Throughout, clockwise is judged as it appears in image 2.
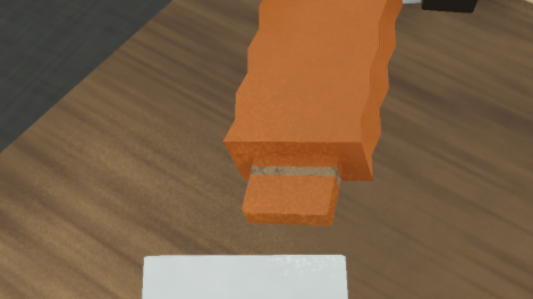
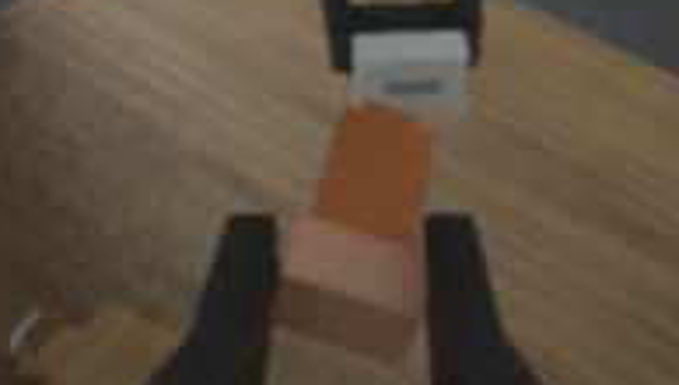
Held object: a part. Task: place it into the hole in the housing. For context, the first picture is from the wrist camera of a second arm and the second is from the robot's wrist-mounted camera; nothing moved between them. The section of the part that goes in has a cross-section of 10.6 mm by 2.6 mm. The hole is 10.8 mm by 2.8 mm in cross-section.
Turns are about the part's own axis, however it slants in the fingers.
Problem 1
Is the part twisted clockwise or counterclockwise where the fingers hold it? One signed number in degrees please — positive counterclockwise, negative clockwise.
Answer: -18
